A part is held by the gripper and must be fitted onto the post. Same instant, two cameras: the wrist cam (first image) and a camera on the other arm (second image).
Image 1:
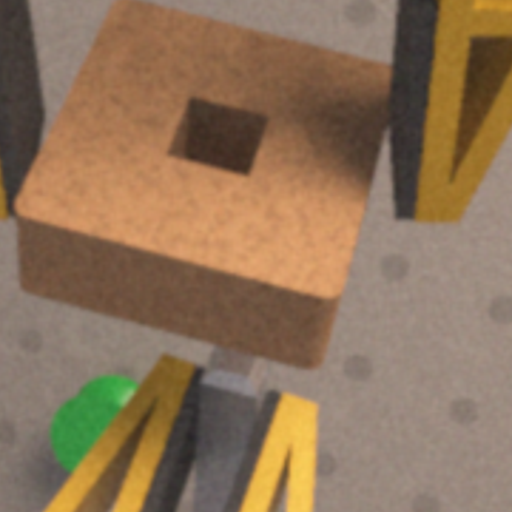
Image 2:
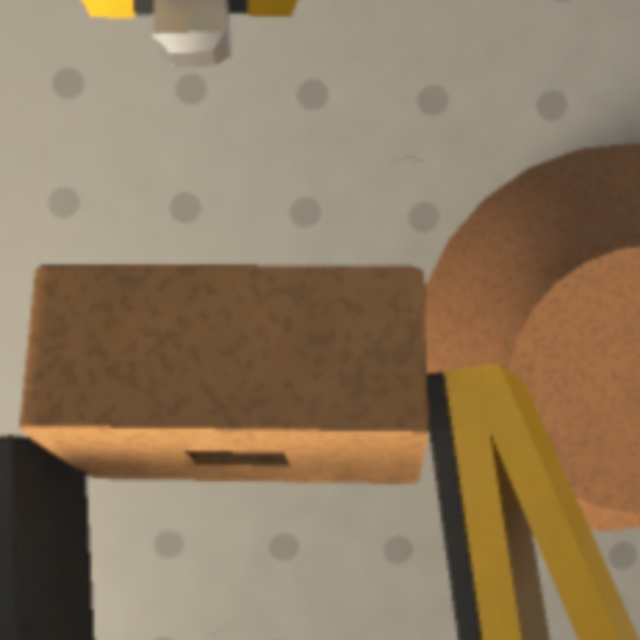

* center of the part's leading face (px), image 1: (209, 215)
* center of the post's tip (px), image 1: (237, 360)
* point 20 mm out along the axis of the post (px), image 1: (246, 261)
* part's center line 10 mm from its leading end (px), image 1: (215, 160)
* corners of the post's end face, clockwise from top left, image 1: (225, 342), (258, 351), (249, 377), (216, 368)
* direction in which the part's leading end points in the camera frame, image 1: [-0.11, 0.63, 0.77]
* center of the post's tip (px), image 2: (193, 59)
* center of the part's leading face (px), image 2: (243, 311)
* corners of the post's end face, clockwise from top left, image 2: (170, 53), (212, 51), (215, 65), (175, 67)
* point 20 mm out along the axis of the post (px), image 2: (195, 242)
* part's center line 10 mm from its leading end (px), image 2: (240, 413)
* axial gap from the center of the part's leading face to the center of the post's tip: 27 mm
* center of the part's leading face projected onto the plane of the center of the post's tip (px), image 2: (237, 55)
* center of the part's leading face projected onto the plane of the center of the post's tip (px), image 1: (201, 354)
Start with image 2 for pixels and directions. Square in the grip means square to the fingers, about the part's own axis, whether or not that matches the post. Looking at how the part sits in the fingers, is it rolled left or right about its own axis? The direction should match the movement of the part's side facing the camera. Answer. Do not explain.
right
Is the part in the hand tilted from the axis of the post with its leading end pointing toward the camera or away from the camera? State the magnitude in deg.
3° away
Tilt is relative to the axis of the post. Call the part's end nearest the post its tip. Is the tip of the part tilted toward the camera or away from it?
away
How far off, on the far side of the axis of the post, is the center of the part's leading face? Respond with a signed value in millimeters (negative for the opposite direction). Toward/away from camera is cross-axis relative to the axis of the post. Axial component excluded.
-1
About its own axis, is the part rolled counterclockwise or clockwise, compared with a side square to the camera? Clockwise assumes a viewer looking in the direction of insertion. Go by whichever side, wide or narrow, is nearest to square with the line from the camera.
counterclockwise
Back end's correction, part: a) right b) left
a
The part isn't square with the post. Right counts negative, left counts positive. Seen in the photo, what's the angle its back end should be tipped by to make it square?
-3°
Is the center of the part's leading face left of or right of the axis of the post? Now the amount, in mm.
5 mm right
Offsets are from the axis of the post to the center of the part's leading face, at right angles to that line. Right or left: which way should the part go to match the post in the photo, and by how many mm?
Left, 5 mm
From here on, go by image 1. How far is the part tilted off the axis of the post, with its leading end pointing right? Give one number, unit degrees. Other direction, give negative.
-2
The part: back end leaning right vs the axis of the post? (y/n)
yes
